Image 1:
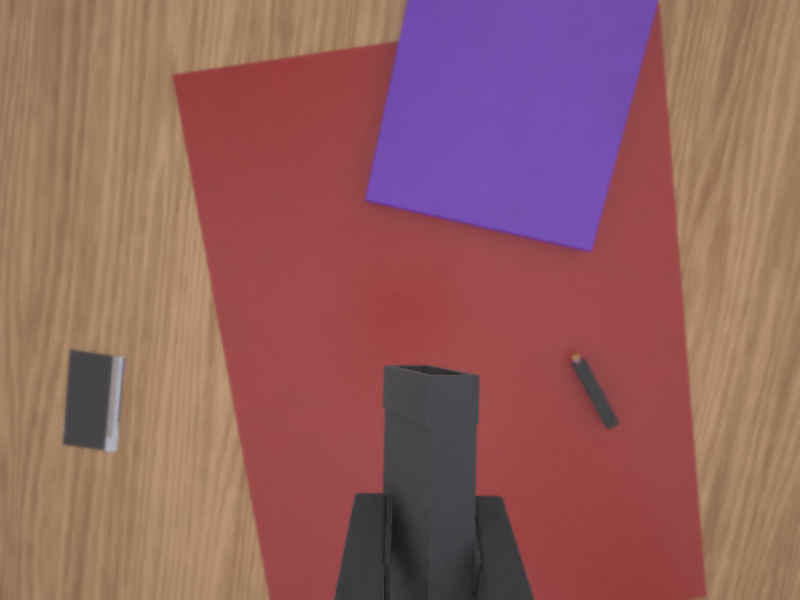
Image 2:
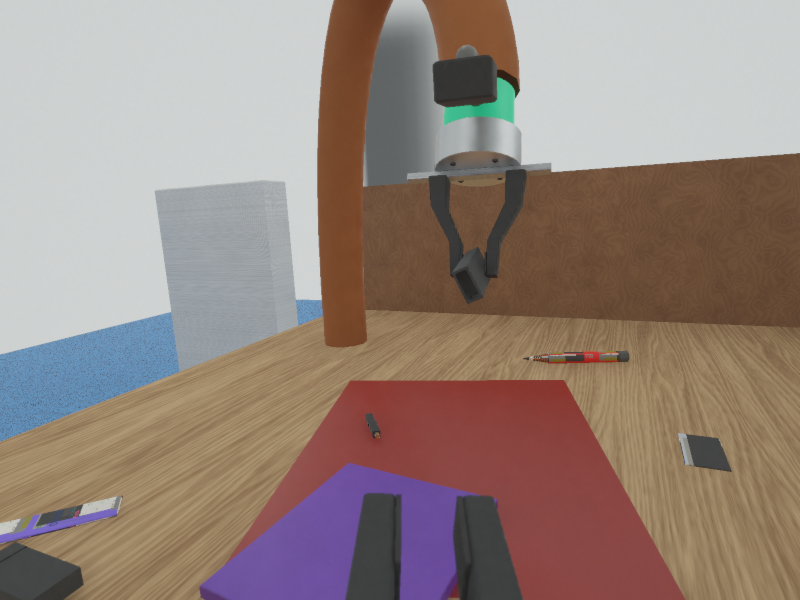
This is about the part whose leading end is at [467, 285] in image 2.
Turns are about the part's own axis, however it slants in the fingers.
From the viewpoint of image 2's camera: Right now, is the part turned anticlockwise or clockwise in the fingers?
anticlockwise
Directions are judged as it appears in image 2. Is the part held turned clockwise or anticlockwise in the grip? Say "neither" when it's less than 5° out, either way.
anticlockwise
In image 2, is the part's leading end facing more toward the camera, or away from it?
toward
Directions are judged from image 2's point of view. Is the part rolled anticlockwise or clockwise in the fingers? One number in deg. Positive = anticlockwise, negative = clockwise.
24
